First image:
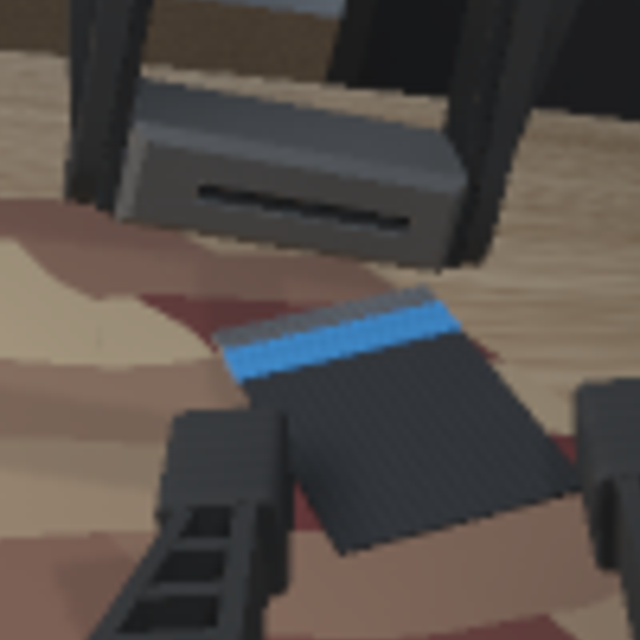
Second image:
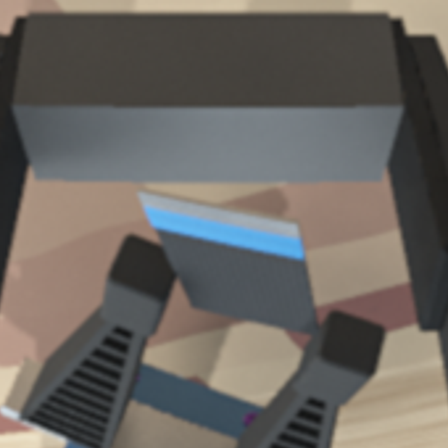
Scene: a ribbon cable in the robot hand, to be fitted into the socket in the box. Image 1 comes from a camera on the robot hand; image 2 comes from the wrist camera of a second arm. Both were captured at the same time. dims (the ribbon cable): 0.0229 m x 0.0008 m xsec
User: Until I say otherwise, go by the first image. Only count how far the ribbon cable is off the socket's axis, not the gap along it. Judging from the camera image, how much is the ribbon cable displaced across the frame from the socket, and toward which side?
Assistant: 1.6 mm toward the left

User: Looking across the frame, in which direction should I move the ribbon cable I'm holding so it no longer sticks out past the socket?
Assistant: To the right.

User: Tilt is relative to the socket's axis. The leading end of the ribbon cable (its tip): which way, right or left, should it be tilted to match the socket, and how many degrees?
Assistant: Right, 9.5°

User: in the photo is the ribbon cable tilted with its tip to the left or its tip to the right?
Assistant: left

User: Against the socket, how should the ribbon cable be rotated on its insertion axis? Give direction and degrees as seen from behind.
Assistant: Clockwise 18.5°

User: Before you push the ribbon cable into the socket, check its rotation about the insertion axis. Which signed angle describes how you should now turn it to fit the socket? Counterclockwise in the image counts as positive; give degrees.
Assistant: -18.5°

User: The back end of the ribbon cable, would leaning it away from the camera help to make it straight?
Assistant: No

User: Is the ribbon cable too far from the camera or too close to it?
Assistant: Too far from the camera, by 1.9 mm.

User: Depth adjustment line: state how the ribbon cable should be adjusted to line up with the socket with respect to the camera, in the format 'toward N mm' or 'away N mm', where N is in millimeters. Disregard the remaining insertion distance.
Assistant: toward 1.9 mm

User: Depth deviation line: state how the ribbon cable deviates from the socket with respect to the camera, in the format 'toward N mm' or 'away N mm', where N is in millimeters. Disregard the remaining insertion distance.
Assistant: away 1.9 mm
